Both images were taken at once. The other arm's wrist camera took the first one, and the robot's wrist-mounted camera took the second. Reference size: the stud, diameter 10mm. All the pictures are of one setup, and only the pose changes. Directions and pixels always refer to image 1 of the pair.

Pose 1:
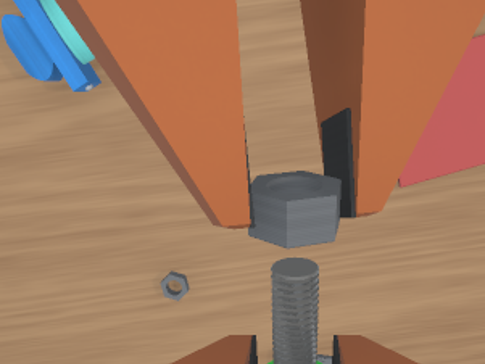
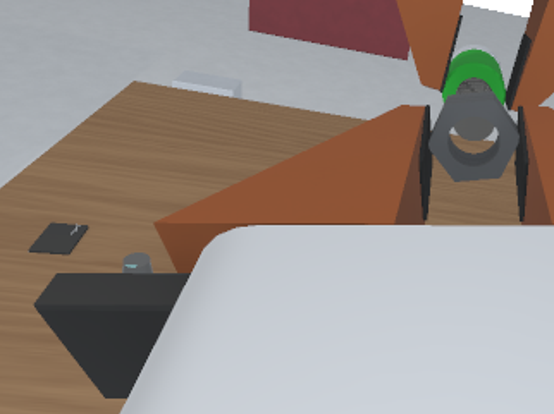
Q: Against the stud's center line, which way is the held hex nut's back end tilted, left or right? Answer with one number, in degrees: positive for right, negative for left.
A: 0

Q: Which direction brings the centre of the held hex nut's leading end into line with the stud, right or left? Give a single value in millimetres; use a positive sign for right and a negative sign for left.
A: 0

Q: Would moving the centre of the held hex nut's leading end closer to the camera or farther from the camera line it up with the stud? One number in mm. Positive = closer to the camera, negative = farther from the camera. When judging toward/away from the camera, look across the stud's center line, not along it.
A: 0

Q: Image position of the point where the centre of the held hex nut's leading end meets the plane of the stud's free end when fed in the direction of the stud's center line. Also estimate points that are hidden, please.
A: (295, 266)

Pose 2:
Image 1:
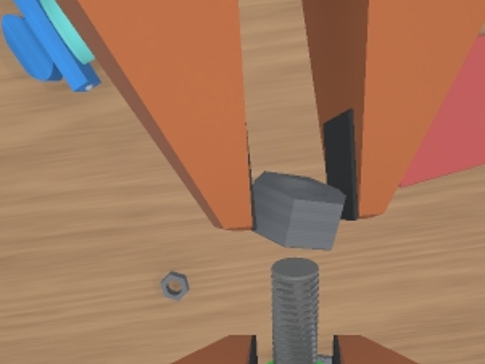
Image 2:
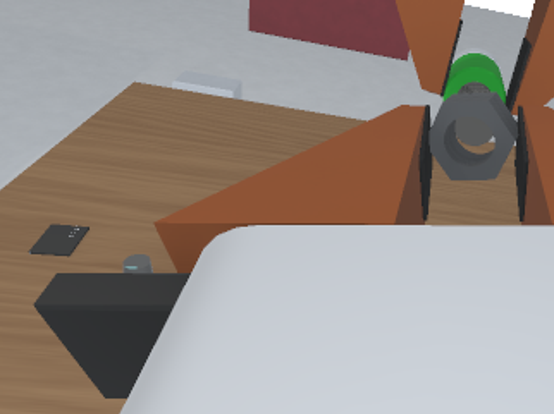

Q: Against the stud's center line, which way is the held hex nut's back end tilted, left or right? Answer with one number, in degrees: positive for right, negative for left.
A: 12

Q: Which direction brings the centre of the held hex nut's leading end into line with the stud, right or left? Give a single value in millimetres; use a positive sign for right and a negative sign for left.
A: 1

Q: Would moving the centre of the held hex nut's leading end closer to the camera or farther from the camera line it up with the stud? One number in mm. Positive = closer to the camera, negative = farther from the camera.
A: -1

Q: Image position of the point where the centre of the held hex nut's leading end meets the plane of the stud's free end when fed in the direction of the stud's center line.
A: (292, 269)

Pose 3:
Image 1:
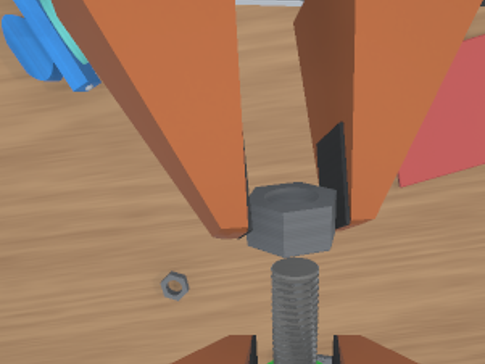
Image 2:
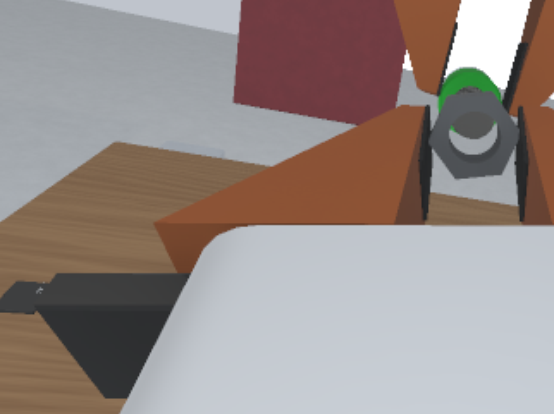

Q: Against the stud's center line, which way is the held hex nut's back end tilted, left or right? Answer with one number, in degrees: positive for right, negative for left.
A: -1

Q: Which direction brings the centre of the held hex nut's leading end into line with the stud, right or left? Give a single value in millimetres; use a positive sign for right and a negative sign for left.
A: 1

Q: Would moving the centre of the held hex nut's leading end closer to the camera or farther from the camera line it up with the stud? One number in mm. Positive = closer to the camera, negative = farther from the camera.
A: 2

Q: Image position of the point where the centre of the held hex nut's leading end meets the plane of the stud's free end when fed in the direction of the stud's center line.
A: (292, 262)

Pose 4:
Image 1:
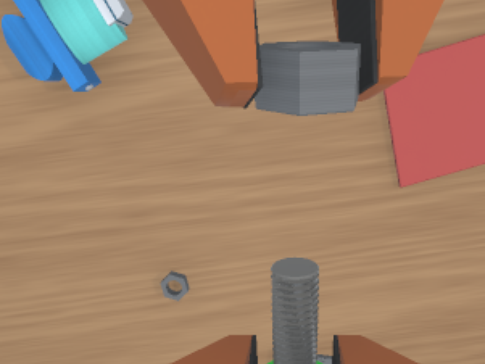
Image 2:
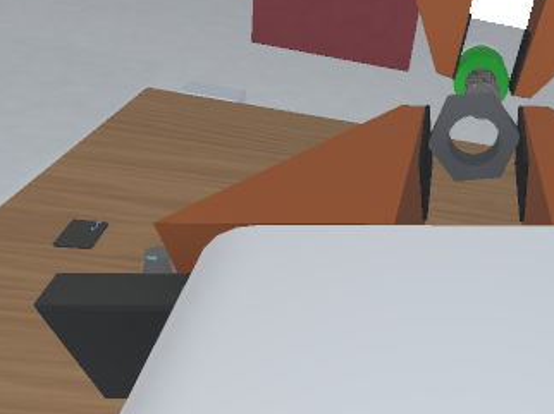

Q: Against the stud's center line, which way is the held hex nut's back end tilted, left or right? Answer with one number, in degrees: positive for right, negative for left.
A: 0

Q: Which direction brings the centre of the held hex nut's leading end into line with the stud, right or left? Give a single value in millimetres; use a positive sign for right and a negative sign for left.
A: -2

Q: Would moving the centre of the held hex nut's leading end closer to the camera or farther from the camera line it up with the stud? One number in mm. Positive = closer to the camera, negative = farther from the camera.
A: 1

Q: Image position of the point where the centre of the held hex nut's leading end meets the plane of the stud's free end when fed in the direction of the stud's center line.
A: (305, 265)

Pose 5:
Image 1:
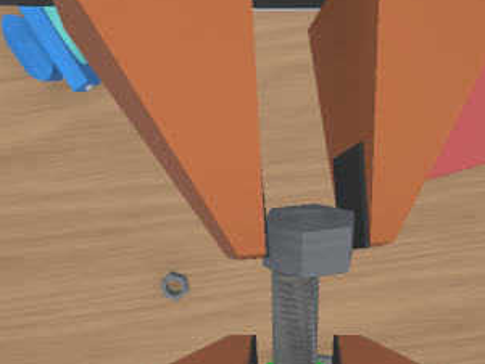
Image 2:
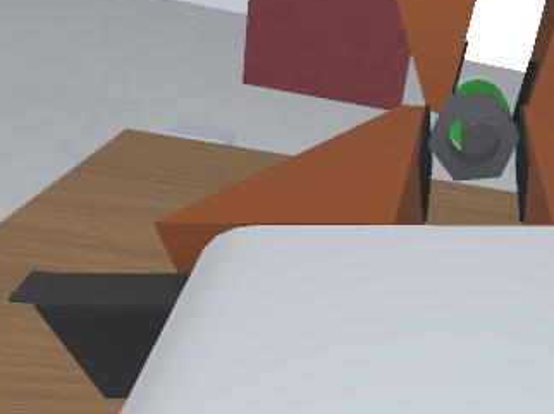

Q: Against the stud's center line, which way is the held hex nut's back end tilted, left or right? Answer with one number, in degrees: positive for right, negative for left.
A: 0

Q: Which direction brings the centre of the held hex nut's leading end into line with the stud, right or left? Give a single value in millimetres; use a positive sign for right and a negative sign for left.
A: -3

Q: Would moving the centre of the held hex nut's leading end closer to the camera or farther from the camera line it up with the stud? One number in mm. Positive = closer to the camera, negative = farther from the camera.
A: -2

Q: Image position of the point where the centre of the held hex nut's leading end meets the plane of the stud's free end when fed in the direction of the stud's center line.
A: (308, 272)
